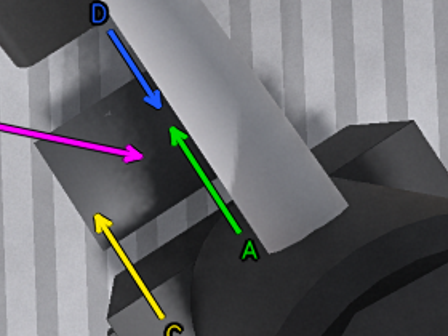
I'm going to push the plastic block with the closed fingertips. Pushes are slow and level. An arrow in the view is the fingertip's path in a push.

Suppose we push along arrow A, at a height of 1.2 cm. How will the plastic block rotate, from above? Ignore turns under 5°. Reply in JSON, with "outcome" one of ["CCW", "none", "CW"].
{"outcome": "CCW"}
